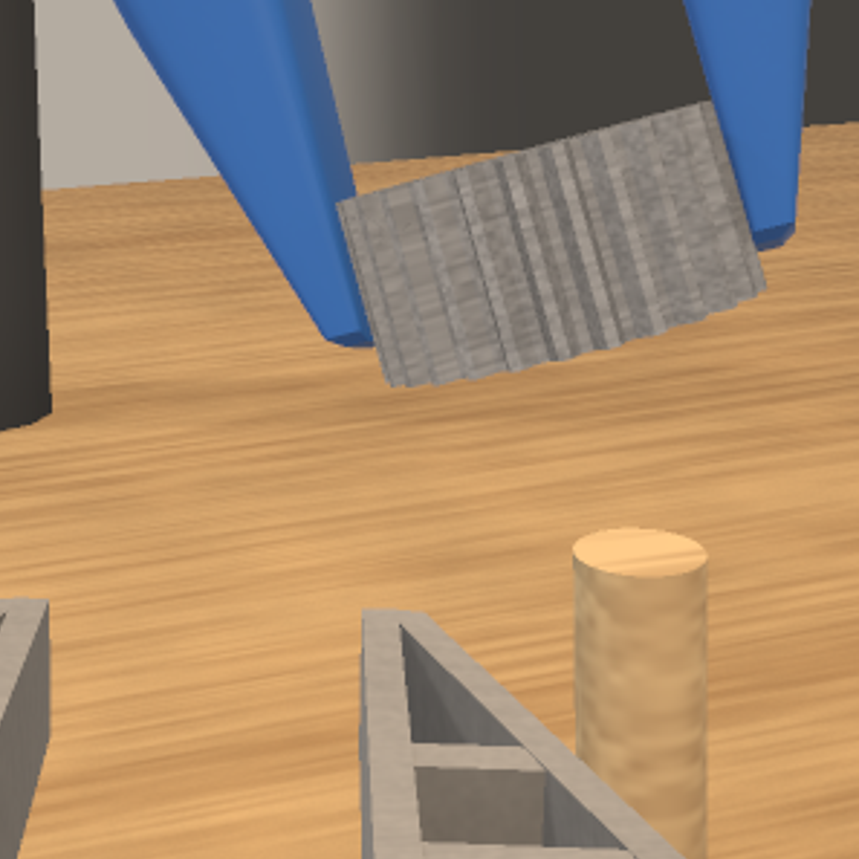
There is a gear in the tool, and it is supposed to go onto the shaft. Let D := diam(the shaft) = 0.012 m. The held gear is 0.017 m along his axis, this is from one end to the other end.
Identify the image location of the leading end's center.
(572, 332)
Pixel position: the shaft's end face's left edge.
(573, 548)
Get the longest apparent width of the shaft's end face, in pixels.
134 px
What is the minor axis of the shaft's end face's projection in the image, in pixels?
48 px
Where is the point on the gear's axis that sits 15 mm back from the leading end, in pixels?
(526, 169)
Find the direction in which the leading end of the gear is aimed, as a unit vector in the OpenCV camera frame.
[0.26, 0.96, -0.06]
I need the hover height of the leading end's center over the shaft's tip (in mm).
22 mm
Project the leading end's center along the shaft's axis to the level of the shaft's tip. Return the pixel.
(575, 566)
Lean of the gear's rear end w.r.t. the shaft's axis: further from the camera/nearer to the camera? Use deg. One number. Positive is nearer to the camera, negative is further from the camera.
-7
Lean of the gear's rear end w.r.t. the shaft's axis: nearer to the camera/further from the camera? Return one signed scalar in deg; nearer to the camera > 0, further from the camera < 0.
-7
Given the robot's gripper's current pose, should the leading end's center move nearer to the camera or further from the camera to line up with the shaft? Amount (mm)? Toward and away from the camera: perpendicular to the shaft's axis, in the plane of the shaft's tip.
Further, 4 mm
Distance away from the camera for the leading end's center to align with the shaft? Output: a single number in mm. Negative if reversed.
4
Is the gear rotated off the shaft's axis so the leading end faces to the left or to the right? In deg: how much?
Right, 15 degrees
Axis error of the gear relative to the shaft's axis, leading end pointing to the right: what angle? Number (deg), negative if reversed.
15
